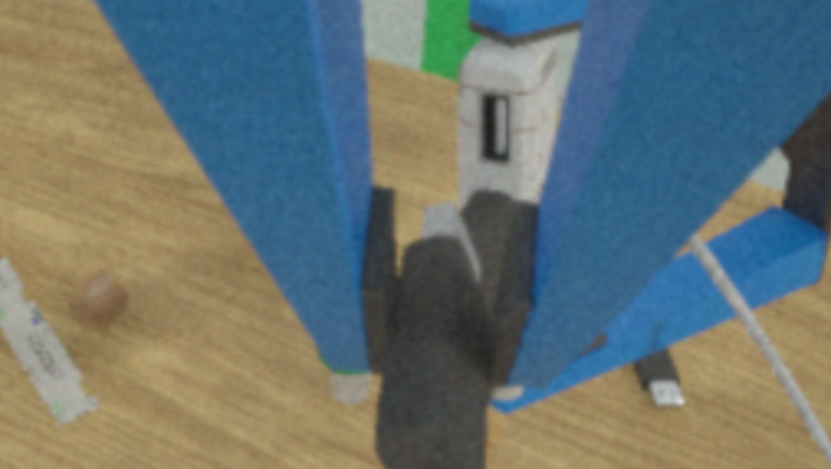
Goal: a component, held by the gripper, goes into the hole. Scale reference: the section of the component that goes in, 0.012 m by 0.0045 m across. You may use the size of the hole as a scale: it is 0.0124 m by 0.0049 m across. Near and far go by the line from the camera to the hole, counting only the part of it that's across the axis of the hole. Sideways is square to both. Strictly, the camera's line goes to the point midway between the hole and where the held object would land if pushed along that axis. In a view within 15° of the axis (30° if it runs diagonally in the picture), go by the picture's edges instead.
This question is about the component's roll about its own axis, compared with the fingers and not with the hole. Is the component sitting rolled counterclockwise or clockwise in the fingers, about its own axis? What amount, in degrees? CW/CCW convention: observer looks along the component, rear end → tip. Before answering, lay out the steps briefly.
Across its tip, its midline runs from (438, 240) to (467, 233)
Square in the fingers, that would run from (437, 235) to (468, 238)
So it's rolled about 24° counterclockwise
Answer: 24° counterclockwise

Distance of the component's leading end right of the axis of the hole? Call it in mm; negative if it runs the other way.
3.2

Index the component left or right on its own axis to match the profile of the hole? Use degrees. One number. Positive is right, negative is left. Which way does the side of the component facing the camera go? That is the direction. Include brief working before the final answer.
Across its tip, its midline runs from (438, 240) to (467, 233)
Matched to the hole, that would run from (437, 236) to (468, 237)
So it's rolled about 18° left
Answer: 18

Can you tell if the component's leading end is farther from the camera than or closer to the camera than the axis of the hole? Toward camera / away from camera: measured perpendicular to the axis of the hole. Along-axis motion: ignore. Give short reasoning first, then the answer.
Tip at (452, 237), hole at (494, 127)
Gap along the axis ≈ 27.8 mm
Pushed straight in, it lands at (501, 153)
Its miss has a component of 18.7 px farther from the camera
Scale that way ≈ 5.17 px/mm
Offset = 18.7 / 5.17 = 3.6 mm
Answer: farther

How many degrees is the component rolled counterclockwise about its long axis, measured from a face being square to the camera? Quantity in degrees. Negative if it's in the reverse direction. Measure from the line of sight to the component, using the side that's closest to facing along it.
23

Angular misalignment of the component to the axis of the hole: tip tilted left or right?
left

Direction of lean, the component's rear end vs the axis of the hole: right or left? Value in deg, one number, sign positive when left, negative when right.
-13
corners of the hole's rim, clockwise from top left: (480, 92), (509, 95), (508, 162), (480, 158)
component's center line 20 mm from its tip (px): (444, 322)
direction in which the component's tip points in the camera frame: [0.12, -0.67, 0.73]
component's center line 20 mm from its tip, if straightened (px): (406, 315)
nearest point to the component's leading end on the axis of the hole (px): (444, 207)
